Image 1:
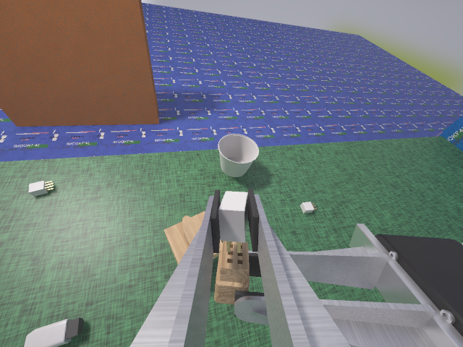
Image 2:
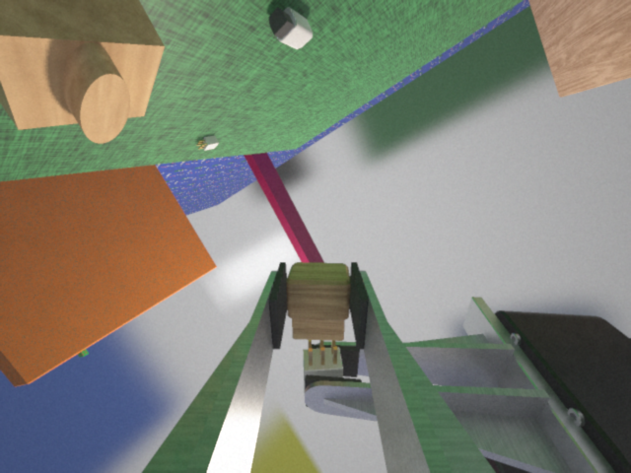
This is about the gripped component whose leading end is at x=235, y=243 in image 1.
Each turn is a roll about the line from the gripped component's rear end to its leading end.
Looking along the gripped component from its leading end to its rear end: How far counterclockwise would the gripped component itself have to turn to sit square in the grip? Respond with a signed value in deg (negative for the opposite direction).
-10
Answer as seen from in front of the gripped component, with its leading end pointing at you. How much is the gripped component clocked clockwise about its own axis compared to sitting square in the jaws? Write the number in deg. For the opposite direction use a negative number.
-10
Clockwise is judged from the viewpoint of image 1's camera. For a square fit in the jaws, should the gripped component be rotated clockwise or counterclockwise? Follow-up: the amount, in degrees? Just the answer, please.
10 degrees counterclockwise
